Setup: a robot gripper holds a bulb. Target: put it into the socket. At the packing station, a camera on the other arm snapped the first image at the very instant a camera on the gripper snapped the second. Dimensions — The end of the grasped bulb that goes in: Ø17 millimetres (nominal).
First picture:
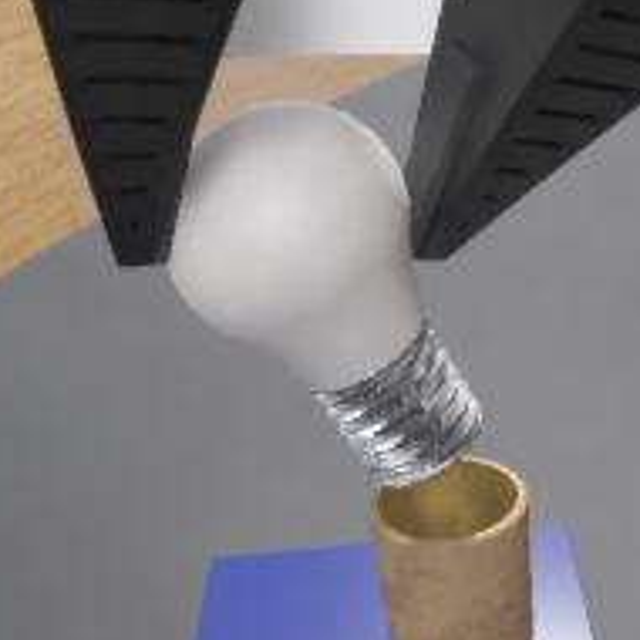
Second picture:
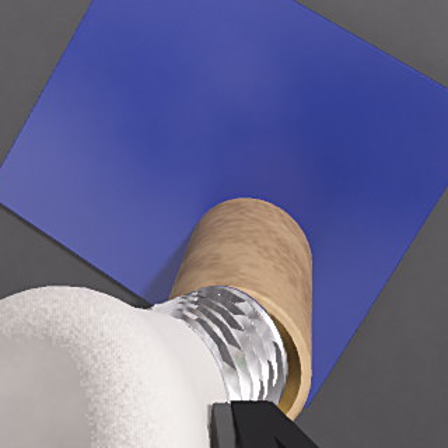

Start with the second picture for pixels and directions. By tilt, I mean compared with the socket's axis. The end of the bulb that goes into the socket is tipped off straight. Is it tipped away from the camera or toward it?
away

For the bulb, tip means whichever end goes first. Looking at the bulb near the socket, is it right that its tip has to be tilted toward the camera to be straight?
Yes

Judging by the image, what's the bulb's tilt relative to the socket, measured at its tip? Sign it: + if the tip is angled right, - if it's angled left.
23°

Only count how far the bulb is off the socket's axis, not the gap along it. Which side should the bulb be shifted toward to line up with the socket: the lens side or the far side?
the far side
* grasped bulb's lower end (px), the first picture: (428, 445)
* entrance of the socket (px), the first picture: (447, 497)
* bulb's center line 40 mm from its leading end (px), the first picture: (264, 191)
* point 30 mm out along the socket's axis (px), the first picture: (428, 282)
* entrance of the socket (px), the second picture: (230, 365)
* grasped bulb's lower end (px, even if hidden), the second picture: (228, 353)
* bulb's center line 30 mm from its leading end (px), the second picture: (90, 430)
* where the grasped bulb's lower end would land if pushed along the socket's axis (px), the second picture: (232, 332)
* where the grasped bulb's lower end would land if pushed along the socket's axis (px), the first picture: (432, 481)
